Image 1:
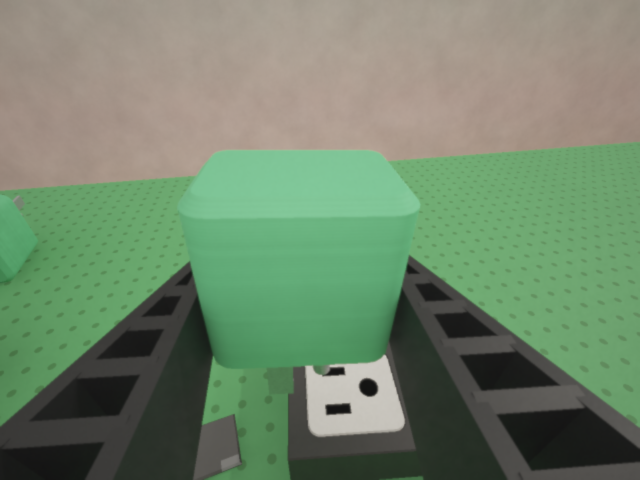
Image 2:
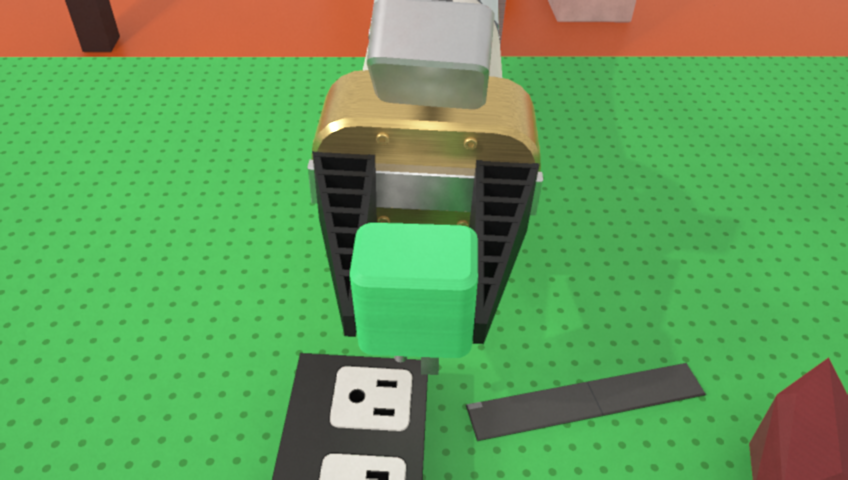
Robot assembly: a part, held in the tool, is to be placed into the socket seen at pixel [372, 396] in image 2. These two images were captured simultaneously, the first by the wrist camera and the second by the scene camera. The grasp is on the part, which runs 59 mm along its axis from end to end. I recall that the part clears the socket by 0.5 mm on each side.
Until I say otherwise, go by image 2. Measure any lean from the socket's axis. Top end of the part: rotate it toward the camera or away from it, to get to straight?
Away

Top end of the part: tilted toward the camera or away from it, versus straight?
Toward

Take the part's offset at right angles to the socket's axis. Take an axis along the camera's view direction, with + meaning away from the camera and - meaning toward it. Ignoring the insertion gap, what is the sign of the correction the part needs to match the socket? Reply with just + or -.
-

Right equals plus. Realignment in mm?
-16.7 mm

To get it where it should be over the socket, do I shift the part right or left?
left

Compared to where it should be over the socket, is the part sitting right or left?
right

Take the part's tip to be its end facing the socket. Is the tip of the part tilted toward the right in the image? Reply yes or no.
yes

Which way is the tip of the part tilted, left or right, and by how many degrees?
Right, 2.0 degrees
